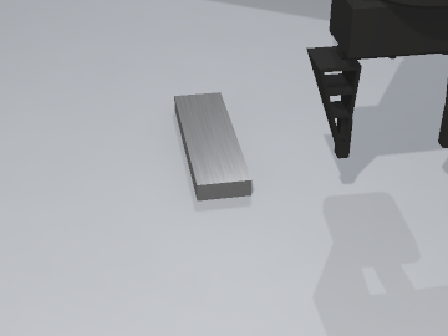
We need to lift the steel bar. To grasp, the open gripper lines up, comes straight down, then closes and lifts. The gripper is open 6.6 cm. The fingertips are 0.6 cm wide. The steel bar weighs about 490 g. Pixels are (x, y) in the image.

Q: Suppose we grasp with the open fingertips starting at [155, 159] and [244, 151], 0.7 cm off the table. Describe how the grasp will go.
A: It's held firmly, and lifts cleanly.
